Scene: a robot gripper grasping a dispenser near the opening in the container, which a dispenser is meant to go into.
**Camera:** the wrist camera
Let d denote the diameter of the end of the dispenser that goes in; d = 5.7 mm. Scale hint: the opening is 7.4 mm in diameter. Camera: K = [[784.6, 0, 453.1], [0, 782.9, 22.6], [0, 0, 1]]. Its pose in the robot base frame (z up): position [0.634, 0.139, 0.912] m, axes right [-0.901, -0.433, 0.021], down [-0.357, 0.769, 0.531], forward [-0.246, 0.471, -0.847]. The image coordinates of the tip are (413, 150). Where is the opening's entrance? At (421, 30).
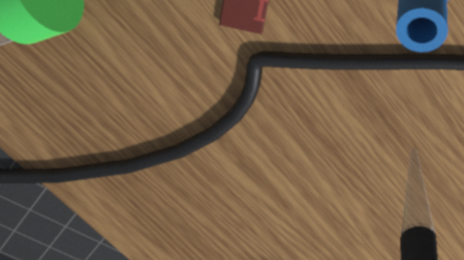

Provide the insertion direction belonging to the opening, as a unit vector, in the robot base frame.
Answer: [0.00, 0.00, -1.00]
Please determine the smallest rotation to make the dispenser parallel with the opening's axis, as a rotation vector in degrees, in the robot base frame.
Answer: [-1, 3, 0]
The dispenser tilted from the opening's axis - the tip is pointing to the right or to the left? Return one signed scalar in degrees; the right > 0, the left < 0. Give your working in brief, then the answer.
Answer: Tip at (413, 150)
20 mm back along its center line: (417, 230)
If it were straight, that would be at (411, 230)
The difference has a component of 6.7 px to the right
At about 5.97 px/mm, that's 6.7 / 5.97 = 1.1 mm
Its rear end leans asin(1.1 / 20) = 3° that way, so its tip points to the left
Answer: -3
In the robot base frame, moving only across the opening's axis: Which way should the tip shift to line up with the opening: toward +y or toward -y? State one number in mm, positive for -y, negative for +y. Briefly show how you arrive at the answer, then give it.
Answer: Move to the right ≈ 1.0 mm, along [-0.92, -0.39, 0.00]
Move away from the viewer ≈ 0.2 mm, along [-0.39, 0.92, 0.00]
y: 1.0 × -0.39 + 0.2 × 0.92 = -0.2 mm
Answer: 0.2
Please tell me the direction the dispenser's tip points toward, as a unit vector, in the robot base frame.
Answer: [0.05, 0.02, -1.00]
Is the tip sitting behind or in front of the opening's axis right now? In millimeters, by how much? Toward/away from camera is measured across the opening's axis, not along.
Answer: In front, 0.2 mm
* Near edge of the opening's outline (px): (422, 17)
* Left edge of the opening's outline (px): (406, 30)
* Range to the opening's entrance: 18.5 cm
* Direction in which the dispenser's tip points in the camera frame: [-0.08, -0.53, 0.84]
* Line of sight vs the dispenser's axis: 41°
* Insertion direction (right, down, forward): [-0.02, -0.53, 0.85]
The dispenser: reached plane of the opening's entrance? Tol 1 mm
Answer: No
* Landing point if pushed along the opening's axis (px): (417, 29)
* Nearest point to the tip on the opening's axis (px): (419, 151)
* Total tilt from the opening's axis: 3°
